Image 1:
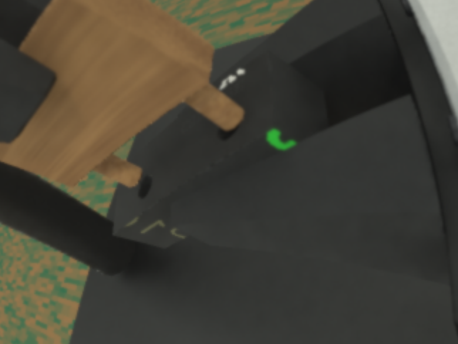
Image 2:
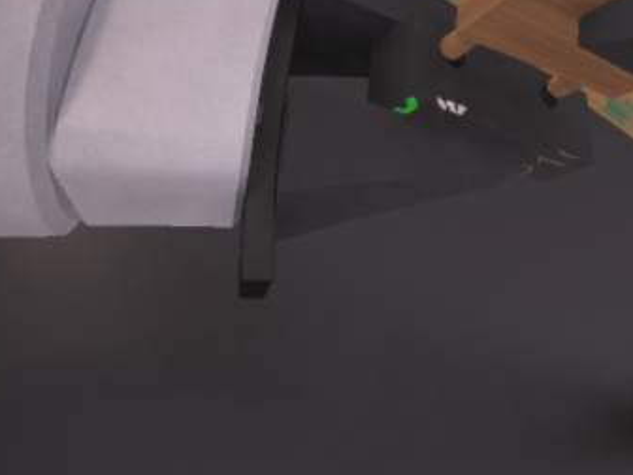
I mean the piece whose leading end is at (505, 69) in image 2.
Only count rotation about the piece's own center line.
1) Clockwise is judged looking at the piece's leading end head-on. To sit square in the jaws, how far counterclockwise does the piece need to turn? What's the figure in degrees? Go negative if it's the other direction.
0
